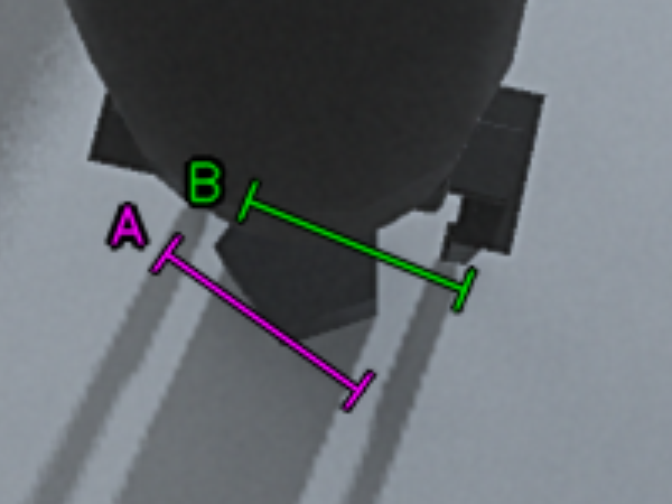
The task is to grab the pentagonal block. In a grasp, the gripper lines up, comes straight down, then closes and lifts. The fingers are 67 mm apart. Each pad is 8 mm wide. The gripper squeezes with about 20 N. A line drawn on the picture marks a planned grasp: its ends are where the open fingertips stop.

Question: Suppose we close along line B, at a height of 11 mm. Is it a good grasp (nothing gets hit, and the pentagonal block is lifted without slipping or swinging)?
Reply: Yes
